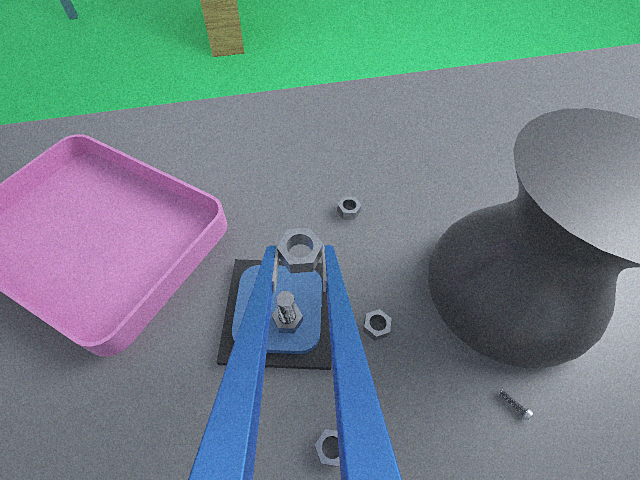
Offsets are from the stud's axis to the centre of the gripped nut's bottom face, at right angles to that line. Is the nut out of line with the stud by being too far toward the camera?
Yes

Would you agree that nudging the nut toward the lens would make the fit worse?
Yes

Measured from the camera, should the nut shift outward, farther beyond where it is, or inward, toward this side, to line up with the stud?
Outward

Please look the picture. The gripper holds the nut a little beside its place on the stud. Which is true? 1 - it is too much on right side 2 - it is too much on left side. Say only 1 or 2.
1
